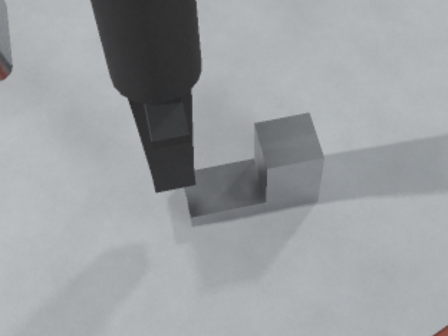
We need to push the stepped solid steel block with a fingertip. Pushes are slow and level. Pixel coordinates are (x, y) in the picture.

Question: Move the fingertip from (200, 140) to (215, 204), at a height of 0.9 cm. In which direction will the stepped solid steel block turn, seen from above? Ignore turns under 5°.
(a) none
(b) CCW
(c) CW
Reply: b

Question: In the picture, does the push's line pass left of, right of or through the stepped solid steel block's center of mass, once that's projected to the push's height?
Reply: Left of it

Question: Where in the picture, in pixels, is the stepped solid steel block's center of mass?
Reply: (270, 170)
